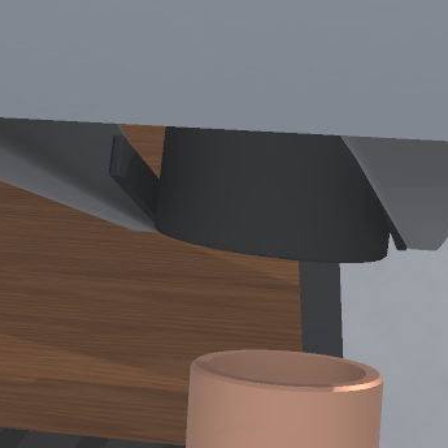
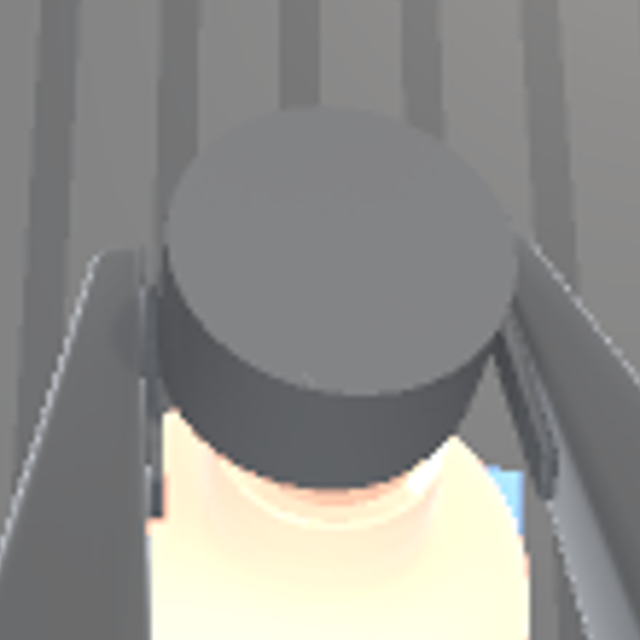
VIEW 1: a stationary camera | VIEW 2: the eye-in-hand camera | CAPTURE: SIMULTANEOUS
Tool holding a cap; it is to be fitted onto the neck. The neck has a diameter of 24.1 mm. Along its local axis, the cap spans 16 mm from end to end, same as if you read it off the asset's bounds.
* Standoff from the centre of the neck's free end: 15.7 mm
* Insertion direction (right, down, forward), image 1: [-0.06, 1.00, 0.06]
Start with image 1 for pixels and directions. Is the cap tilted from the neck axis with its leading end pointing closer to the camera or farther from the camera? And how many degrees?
Farther, 1.0 degrees
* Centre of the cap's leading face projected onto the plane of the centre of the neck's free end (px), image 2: [303, 433]
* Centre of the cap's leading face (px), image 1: [270, 241]
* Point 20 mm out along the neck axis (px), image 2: [349, 298]
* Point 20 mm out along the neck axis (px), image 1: [297, 207]
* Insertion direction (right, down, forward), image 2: [-0.04, 0.65, 0.76]
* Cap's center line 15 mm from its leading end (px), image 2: [340, 247]
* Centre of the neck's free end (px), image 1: [287, 367]
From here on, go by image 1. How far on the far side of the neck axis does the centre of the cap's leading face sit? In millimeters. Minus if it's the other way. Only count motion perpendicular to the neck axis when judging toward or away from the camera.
-1.5
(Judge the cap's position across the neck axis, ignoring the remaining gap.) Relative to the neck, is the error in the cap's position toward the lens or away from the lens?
Toward the lens
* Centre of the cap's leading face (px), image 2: [316, 345]
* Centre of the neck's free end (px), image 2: [330, 413]
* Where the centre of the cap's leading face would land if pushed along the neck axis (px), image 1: [262, 368]
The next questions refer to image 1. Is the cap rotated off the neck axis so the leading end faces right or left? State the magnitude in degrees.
Left, 3.3 degrees
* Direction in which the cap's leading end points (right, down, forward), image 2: [-0.10, 0.64, 0.76]
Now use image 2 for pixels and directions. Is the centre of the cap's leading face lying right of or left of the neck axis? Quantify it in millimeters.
Left, 2.3 mm
